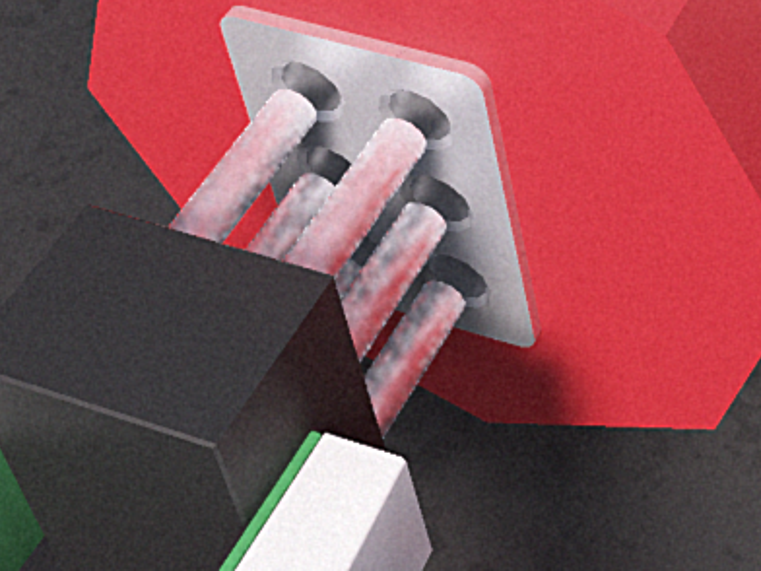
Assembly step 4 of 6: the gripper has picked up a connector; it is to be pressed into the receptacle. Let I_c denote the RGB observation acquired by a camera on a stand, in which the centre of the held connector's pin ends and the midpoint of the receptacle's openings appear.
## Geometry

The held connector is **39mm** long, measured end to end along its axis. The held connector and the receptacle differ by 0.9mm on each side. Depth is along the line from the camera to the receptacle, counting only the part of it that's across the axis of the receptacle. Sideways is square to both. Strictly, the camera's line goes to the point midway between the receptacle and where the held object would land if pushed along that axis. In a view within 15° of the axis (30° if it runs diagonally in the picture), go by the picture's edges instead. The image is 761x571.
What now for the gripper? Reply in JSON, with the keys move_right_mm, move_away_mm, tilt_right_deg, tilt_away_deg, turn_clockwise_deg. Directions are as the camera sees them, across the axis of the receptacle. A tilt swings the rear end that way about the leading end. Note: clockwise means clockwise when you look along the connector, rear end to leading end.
{"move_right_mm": 0.1, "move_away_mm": -0.1, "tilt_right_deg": 0, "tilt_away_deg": 0, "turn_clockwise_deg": 0}
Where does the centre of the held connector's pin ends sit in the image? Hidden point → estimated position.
(371, 204)
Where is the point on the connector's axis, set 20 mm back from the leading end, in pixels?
(261, 362)
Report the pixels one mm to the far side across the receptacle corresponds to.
5.4
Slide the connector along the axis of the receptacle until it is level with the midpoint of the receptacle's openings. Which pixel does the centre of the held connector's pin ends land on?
(382, 189)
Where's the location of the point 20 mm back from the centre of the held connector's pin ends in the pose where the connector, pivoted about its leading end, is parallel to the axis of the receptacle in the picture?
(261, 361)
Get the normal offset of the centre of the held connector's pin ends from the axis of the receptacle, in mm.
0.1
